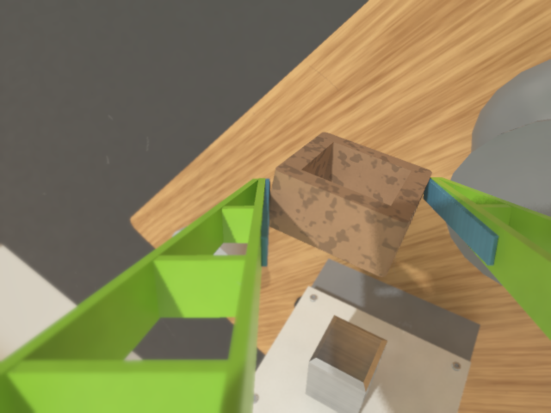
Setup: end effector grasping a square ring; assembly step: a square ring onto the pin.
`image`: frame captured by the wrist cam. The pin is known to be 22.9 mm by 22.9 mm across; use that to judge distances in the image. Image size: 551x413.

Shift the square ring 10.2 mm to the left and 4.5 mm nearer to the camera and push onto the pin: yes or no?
No. That move goes the wrong way. Swing the square ring's back end 6.8 deg to the left and 16.1 deg nearer to the camera, pivoting on its leading end. Shift the square ring 10.2 mm to the right and 4.5 mm nearer to the camera. Then slide it straight on.
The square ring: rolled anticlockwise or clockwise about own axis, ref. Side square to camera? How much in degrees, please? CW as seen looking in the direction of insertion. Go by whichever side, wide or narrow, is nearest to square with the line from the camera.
10.0 deg clockwise
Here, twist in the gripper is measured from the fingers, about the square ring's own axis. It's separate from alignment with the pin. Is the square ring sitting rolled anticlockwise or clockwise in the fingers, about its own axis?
Clockwise
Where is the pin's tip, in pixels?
(349, 348)
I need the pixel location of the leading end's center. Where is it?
(342, 221)
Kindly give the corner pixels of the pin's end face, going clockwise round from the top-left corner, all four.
(337, 318), (381, 340), (363, 382), (316, 357)
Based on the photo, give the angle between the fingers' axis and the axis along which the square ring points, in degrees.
77.4
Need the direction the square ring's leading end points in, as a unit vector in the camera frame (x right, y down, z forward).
[-0.18, 0.83, 0.53]
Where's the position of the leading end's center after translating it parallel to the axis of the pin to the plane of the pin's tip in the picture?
(325, 331)
